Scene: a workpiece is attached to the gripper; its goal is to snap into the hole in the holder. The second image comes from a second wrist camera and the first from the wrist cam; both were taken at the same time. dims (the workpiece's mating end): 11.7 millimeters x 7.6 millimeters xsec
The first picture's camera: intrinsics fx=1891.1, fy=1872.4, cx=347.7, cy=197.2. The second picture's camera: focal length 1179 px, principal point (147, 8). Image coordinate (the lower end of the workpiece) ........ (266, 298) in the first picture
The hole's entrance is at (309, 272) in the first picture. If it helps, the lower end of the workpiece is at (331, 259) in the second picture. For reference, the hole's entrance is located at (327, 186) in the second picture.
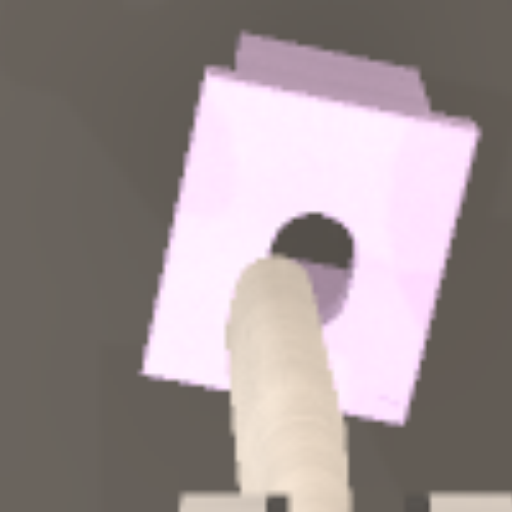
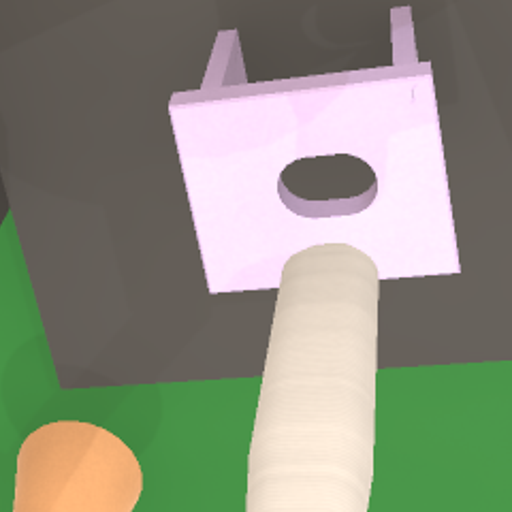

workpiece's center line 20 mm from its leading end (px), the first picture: (278, 371)
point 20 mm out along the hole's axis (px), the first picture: (313, 339)
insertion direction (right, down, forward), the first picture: [-0.04, -0.28, 0.96]
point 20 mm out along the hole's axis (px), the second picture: (321, 271)
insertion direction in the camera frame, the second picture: [0.17, -0.35, 0.92]
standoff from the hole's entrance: 10.5 mm
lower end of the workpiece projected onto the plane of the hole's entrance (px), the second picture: (333, 216)
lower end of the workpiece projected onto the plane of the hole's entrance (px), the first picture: (267, 265)
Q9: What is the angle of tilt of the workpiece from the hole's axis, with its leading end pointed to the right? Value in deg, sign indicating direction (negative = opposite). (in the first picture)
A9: -3
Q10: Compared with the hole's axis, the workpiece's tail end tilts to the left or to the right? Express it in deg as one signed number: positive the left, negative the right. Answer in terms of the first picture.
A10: -3
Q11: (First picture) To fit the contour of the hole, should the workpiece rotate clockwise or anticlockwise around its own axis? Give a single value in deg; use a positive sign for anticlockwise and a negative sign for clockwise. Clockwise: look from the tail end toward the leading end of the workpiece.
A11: +1
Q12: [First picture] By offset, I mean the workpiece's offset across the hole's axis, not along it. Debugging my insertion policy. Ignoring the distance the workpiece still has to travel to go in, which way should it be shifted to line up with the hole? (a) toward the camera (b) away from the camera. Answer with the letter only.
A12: b
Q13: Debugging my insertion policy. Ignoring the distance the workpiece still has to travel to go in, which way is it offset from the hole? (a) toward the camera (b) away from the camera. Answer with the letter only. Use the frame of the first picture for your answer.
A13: a
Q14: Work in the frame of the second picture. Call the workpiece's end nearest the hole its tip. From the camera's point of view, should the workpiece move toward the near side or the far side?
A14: Toward the near side.
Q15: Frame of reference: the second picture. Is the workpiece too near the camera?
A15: No
